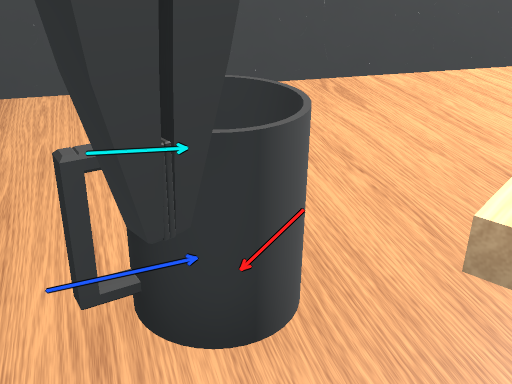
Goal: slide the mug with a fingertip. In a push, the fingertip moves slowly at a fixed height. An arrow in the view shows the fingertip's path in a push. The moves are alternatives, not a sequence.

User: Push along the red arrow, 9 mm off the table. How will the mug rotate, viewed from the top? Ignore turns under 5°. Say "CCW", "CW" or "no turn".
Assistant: CW

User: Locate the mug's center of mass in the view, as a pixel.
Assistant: (205, 220)

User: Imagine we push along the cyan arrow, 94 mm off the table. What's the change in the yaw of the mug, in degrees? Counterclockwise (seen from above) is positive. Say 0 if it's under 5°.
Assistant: 20
